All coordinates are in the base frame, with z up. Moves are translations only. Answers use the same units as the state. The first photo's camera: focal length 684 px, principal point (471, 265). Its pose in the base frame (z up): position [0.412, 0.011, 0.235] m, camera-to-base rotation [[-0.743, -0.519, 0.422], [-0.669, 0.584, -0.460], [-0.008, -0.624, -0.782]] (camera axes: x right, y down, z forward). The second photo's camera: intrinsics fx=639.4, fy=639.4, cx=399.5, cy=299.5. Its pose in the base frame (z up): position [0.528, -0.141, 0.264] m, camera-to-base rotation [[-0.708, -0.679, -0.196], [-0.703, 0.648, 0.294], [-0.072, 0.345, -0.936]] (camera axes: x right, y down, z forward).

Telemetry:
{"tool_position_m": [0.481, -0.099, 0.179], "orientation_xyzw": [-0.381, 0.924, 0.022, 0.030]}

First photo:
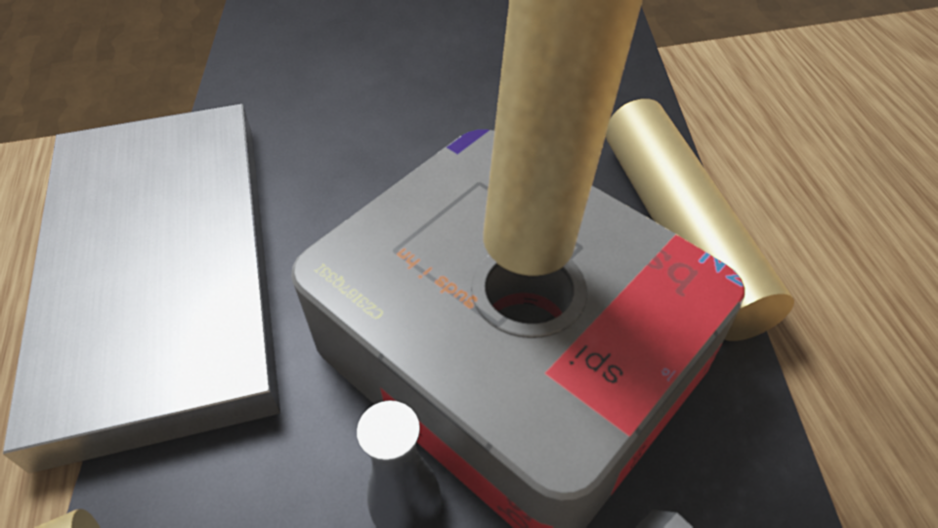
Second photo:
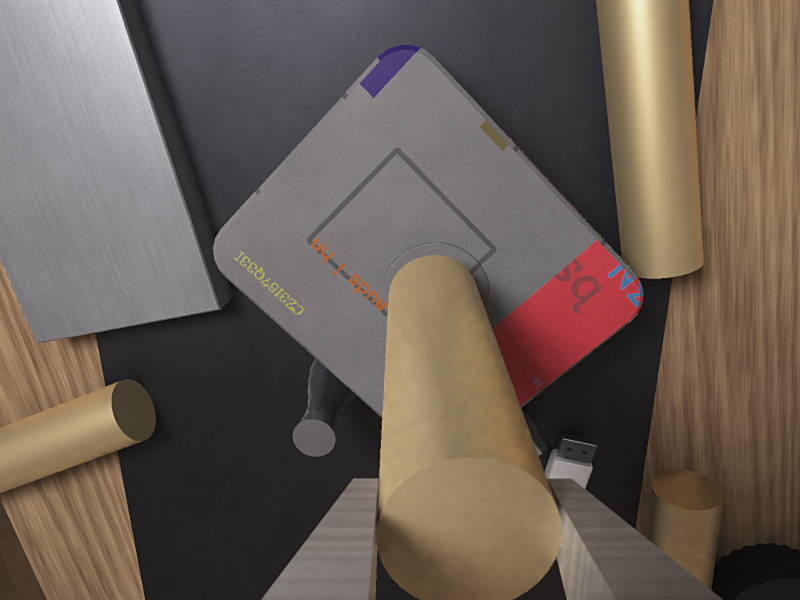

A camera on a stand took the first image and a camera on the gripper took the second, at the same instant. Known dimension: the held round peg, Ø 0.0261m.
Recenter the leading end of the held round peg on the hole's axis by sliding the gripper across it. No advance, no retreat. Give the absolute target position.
[0.477, -0.096, 0.179]

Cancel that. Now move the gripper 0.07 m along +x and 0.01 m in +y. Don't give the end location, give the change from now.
[0.070, 0.010, 0.000]
